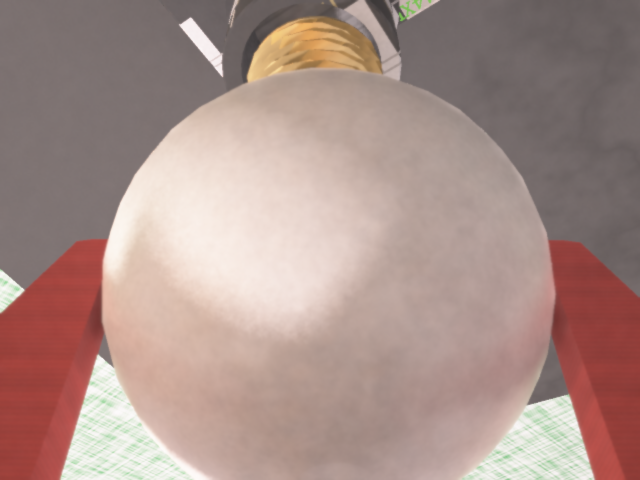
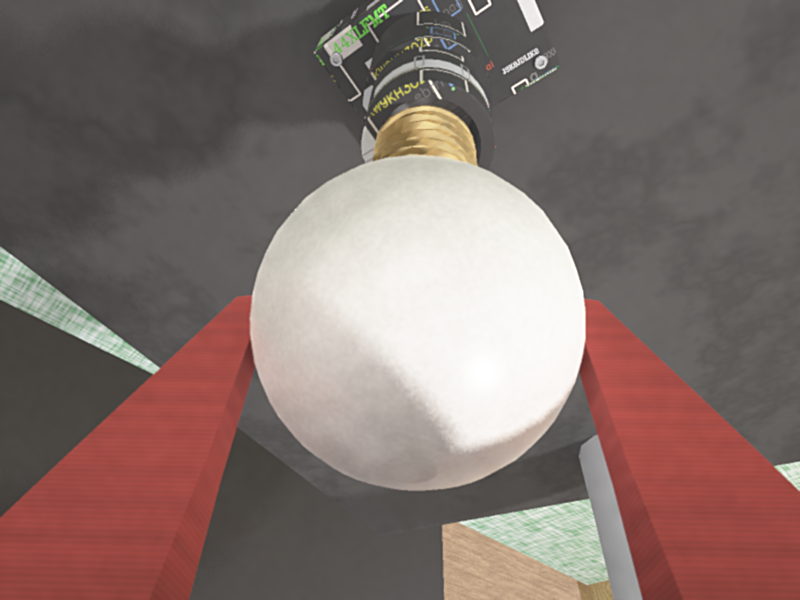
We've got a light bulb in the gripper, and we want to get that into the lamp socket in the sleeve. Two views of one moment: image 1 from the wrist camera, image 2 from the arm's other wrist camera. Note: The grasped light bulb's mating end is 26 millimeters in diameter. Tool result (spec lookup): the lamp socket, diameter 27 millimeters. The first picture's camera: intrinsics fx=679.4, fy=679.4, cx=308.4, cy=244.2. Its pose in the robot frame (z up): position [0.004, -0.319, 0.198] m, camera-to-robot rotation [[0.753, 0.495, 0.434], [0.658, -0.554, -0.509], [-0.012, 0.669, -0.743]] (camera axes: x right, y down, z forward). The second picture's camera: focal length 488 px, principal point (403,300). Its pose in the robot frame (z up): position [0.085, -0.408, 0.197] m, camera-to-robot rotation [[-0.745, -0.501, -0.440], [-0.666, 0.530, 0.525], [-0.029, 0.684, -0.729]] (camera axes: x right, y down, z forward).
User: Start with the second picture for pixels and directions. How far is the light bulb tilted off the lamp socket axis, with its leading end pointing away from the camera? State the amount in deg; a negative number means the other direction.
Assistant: -2

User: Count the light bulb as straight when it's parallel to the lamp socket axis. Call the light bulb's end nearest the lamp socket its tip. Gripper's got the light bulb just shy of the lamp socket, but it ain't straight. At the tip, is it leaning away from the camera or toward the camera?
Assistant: Toward

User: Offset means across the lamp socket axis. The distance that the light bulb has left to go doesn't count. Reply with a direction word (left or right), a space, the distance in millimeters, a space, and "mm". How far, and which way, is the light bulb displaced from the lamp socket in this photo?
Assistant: left 0.8 mm

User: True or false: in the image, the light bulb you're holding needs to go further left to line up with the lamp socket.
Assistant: False

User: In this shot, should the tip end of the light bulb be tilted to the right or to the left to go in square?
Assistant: It should be tilted to the left.

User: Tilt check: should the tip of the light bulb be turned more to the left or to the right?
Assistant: left

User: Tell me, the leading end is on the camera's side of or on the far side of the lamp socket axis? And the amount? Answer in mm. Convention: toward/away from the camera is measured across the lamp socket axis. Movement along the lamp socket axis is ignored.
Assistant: Camera's side, 0.5 mm

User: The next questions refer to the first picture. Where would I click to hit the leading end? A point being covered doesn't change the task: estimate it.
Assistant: (315,78)

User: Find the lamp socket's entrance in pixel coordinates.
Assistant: (311,71)

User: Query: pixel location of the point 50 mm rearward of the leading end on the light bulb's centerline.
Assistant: (324,248)

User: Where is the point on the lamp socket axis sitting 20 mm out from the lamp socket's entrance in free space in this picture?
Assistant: (310,127)

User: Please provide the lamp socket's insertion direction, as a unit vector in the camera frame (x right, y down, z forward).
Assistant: [0.01, -0.67, 0.74]

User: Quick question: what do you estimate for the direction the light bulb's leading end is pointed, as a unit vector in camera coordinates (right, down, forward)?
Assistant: [-0.01, -0.64, 0.76]

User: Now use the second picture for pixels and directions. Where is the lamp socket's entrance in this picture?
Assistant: (428,150)

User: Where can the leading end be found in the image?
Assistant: (425,152)

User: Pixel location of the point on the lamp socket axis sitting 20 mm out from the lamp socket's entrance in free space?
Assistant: (428,191)

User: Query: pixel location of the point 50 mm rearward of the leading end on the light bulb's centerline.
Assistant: (418,288)

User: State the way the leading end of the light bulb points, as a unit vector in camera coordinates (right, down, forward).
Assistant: [0.06, -0.71, 0.70]

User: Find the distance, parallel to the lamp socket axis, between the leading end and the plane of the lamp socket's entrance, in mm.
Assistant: 2.0 mm

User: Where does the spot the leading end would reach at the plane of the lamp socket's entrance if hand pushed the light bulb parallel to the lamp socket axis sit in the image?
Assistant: (425,149)

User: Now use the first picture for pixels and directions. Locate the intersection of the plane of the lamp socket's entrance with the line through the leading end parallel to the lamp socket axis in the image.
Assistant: (315,73)

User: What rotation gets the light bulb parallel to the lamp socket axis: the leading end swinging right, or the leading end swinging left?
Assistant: Right

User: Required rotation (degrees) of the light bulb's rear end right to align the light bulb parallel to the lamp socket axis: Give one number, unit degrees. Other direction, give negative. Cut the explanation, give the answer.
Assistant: -2
